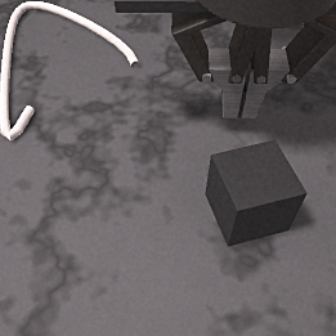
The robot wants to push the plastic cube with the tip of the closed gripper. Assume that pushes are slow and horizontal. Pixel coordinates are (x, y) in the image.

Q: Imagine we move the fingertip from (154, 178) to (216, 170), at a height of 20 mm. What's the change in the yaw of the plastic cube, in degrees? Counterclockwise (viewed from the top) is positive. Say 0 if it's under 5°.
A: -22
